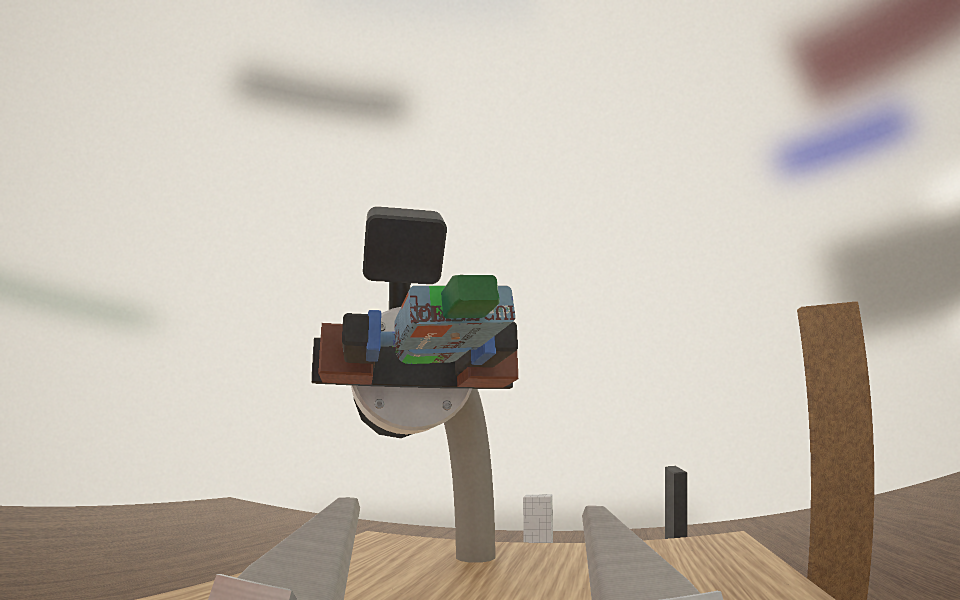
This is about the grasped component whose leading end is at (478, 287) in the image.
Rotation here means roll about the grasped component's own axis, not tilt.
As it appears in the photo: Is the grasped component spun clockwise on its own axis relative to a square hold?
no
